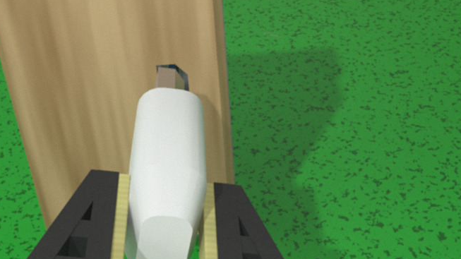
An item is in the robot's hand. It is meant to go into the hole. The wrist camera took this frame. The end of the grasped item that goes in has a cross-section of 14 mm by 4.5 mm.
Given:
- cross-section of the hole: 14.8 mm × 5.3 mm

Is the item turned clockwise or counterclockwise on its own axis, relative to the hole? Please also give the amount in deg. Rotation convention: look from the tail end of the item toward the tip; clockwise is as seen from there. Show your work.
Across its tip, its midline runs from (153, 101) to (179, 104)
Matched to the hole, that would run from (153, 104) to (180, 102)
So it's rolled about 14° clockwise
Answer: clockwise, 14°
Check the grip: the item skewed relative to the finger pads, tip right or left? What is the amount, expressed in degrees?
0°
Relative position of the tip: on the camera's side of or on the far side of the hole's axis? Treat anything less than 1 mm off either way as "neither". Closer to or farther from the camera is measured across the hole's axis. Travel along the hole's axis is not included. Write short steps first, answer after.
Tip at (166, 103), hole at (175, 99)
Gap along the axis ≈ 7.6 mm
Pushed straight in, it lands at (167, 78)
Its miss has a component of 20.8 px towards the camera
Scale that way ≈ 4.71 px/mm
Offset = 20.8 / 4.71 = 4.4 mm
Answer: camera's side
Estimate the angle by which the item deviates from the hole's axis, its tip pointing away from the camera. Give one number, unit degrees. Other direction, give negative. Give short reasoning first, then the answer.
If it were straight, the item would be seen about 35° from end-on
It's seen about 35° from end-on
Its tail end leans 35 - 35 = 0°
Answer: 0
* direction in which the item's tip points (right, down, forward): [-0.02, -0.56, 0.83]
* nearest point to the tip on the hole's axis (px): (175, 124)
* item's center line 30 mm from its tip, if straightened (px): (163, 231)
